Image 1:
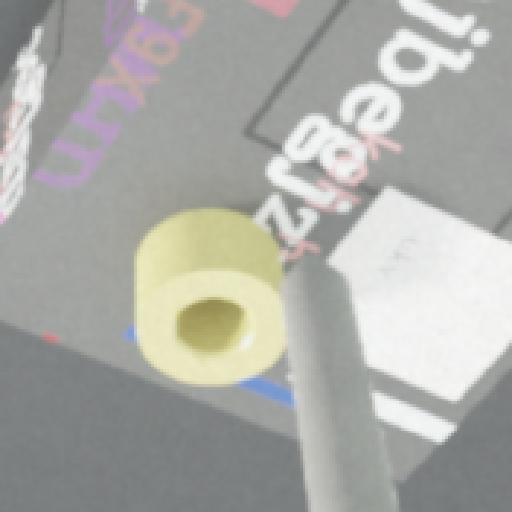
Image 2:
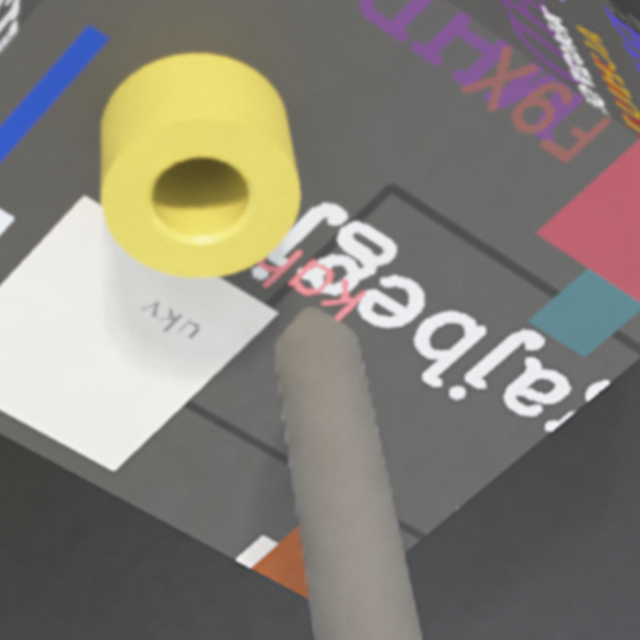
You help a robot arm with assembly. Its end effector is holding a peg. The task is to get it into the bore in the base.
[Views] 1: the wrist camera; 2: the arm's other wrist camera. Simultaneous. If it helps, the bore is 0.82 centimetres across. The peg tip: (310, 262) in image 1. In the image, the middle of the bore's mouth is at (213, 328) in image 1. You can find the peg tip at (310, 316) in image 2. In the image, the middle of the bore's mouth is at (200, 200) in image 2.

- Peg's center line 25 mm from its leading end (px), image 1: (345, 459)
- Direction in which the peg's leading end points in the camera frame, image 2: [-0.01, -0.49, 0.87]
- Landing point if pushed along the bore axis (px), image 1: (307, 249)
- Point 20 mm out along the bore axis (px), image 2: (217, 369)
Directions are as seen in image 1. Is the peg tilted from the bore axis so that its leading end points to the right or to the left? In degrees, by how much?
0°
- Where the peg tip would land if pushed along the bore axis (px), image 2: (308, 301)
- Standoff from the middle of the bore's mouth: 2.0 mm
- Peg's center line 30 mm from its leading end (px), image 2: (362, 610)
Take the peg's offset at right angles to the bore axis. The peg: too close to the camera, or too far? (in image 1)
Too close
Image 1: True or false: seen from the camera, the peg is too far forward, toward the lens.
True
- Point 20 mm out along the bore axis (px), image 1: (225, 481)
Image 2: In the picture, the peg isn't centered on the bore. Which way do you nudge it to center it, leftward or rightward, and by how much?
Leftward, 7.8 mm
